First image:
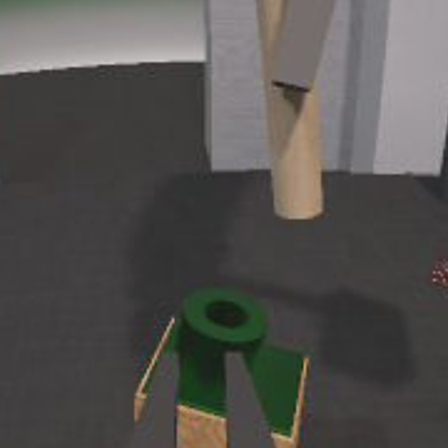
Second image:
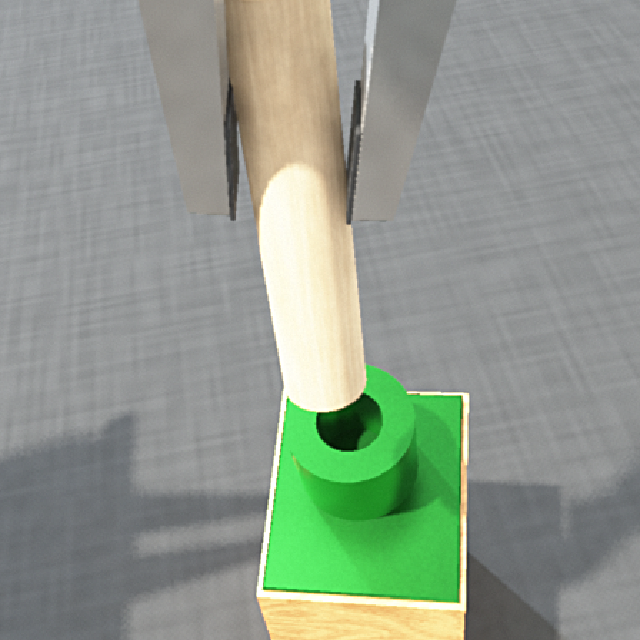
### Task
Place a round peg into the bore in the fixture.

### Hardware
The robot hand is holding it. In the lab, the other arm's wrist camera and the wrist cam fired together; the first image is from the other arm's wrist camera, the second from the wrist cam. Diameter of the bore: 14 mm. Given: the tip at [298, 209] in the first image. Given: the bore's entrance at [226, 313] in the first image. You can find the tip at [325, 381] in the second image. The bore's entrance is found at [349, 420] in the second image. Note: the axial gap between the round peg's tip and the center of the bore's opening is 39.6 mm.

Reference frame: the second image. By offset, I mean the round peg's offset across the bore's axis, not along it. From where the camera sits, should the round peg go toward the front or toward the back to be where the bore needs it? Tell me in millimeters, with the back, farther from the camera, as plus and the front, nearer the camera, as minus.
+11.7 mm
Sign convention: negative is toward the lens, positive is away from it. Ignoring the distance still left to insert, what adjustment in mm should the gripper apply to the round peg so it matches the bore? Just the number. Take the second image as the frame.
11.7
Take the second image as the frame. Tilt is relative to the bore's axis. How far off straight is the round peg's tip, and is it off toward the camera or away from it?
17°, toward the camera
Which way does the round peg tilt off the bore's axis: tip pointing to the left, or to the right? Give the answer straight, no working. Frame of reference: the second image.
left
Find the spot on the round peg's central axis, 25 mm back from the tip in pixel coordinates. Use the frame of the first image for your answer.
[293, 121]
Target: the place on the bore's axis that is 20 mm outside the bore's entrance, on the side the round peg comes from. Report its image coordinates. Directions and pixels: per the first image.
[240, 258]
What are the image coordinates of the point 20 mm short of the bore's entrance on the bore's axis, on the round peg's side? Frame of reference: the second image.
[339, 374]
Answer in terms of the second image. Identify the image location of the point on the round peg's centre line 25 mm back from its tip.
[308, 256]
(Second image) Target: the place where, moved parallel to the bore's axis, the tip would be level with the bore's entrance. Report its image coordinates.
[348, 475]
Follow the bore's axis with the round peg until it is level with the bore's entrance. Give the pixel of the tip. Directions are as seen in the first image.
[264, 323]
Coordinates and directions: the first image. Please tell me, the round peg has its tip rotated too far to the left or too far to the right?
Too far to the right.
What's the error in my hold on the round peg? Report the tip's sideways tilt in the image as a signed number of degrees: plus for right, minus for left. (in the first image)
18°
